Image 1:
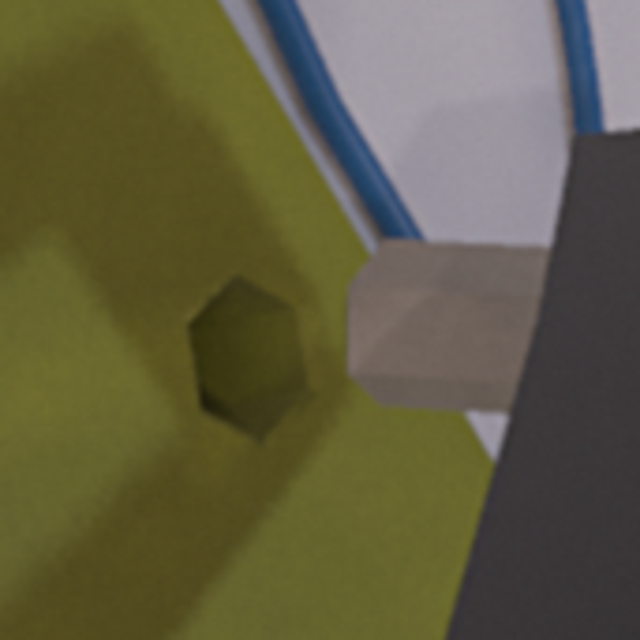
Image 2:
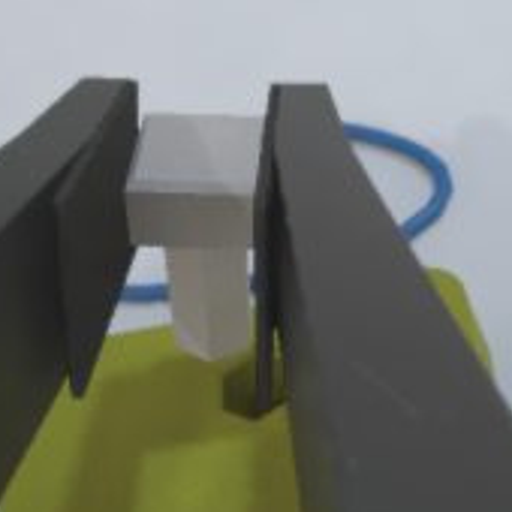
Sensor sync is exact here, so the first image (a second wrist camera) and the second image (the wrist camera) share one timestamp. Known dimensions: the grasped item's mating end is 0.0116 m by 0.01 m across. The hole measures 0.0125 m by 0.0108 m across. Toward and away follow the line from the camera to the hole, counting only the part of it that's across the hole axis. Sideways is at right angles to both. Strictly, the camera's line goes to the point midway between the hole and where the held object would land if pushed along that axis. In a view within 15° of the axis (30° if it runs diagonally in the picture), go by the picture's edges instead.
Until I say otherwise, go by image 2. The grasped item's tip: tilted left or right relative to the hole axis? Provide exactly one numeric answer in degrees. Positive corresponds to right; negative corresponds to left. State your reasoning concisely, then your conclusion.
Tip at (213, 334)
30 mm back along its center line: (201, 155)
If it were straight, that would be at (116, 185)
The difference has a component of 87.7 px right
At about 8.27 px/mm, that's 87.7 / 8.27 = 10.6 mm
Its back end leans asin(10.6 / 30) = 21° that way, so its tip points left
Answer: -21

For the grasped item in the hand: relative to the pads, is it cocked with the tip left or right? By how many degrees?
0 deg
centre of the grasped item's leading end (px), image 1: (377, 321)
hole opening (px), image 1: (255, 356)
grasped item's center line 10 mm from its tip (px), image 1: (510, 329)
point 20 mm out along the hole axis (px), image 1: (457, 316)
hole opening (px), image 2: (256, 384)
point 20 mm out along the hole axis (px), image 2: (200, 302)
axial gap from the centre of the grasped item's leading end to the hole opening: 13.3 mm
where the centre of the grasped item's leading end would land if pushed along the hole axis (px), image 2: (249, 386)
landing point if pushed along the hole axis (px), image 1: (246, 347)

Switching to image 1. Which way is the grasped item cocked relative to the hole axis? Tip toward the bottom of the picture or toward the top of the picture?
up

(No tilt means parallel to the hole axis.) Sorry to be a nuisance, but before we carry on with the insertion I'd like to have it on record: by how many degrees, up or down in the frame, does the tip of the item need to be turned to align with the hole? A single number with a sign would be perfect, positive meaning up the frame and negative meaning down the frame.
-13°
